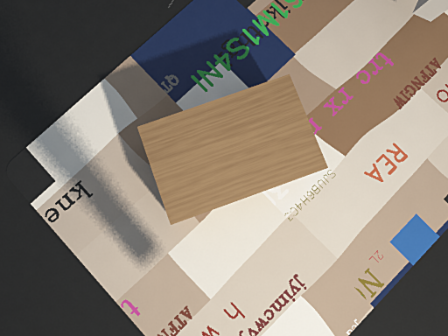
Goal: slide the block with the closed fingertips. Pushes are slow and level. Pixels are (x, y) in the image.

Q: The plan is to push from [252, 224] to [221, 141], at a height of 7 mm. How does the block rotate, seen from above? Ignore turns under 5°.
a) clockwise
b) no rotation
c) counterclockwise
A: b
